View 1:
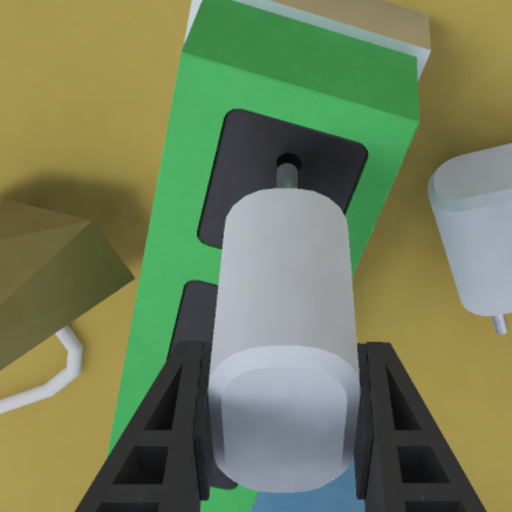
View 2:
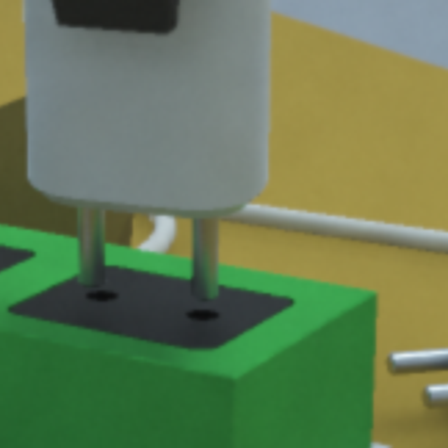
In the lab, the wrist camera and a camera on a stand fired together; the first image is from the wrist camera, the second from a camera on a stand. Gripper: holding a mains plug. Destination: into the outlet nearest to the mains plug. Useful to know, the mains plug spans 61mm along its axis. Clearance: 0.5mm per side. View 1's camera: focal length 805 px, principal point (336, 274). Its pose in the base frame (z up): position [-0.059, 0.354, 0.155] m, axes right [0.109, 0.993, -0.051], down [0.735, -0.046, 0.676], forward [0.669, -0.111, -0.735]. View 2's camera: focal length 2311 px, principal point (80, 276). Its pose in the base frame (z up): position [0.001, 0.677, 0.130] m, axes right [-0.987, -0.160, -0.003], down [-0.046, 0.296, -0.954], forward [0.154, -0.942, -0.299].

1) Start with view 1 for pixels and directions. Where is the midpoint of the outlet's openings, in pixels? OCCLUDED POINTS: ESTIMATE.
(278, 197)
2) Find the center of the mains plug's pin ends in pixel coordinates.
(286, 206)
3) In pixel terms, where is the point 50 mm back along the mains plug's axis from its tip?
(284, 381)
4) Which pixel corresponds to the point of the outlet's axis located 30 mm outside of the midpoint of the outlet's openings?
(262, 290)
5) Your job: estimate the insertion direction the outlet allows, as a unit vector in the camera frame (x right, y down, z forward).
[0.05, -0.68, 0.73]
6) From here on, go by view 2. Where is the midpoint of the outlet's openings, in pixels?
(151, 305)
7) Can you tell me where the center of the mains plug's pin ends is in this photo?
(148, 290)
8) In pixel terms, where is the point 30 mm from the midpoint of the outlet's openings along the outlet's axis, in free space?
(153, 125)
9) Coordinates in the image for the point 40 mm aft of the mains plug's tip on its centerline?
(147, 52)
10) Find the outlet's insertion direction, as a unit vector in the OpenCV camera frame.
[0.00, 0.95, 0.30]
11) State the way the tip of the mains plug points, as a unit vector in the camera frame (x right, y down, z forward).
[0.02, 0.92, 0.38]
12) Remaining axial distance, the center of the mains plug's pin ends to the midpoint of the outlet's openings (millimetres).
3.3 mm
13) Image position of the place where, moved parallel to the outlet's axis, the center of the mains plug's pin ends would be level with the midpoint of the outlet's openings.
(148, 309)
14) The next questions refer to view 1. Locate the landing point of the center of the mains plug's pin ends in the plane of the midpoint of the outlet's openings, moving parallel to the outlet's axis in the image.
(288, 197)
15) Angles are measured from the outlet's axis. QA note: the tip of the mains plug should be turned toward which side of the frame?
Right
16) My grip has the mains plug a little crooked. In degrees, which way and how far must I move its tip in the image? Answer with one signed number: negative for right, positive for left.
-5°
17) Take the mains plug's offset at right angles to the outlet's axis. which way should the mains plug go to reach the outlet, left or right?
left
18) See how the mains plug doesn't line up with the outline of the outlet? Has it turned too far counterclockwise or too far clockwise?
counterclockwise
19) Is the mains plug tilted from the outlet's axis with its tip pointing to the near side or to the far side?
Far side
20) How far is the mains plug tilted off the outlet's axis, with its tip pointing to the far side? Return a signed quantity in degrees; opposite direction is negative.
2
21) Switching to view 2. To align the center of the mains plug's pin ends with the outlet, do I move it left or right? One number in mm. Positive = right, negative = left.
0.6
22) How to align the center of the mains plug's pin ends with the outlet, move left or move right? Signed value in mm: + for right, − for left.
0.6
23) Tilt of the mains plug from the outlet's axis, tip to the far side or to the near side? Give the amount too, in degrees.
Far side, 5 degrees
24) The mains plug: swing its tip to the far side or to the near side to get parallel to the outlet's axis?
Near side
